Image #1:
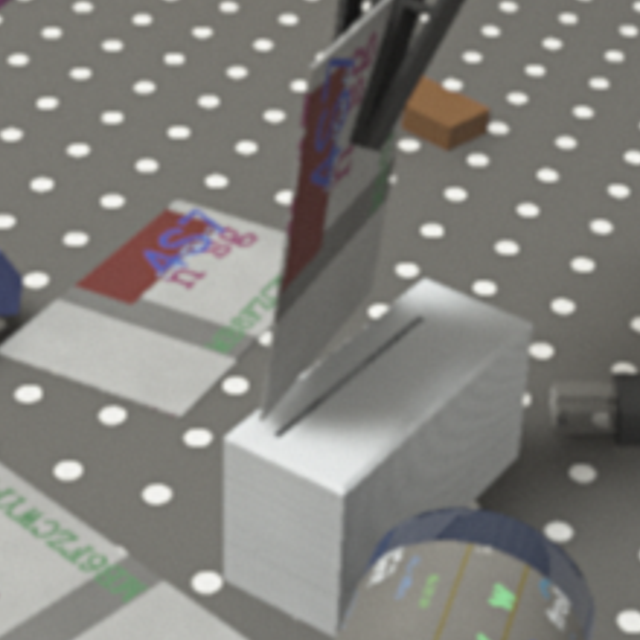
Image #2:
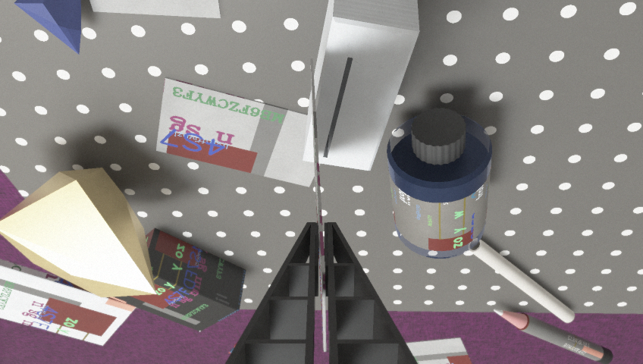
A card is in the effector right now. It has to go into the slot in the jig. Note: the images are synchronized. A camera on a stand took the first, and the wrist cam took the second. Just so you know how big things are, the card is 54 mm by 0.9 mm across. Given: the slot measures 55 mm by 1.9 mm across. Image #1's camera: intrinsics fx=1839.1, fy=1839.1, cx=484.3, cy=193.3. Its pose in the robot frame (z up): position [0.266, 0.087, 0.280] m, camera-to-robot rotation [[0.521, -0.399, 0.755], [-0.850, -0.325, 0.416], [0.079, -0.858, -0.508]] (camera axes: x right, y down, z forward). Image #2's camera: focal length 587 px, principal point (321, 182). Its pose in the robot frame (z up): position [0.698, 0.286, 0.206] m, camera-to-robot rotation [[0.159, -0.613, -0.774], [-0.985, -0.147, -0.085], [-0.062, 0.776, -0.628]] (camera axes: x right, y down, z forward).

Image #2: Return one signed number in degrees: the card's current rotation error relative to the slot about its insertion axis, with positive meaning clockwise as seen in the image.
-10
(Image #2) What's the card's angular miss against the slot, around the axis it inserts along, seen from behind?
10 degrees counterclockwise
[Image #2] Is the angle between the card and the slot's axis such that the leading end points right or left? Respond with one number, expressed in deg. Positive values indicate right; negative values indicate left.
-6
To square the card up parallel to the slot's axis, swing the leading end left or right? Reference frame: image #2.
right
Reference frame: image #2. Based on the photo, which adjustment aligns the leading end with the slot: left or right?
right
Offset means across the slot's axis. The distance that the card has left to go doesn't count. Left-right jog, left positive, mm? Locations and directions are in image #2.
-9 mm
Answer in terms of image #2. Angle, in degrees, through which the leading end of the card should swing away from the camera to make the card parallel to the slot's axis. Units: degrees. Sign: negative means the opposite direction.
1
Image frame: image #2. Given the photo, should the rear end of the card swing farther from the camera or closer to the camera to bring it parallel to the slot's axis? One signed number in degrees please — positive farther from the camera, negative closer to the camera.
-1
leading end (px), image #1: (318, 353)
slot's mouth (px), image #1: (352, 373)
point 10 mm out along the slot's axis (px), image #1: (354, 336)
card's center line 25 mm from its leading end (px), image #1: (332, 262)
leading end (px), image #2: (313, 112)
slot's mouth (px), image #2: (336, 112)
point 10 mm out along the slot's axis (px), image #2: (335, 130)
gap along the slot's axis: 2 mm
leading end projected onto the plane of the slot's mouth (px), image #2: (313, 109)
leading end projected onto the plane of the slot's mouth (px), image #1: (317, 359)
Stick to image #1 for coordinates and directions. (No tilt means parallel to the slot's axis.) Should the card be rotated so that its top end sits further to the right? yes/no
no
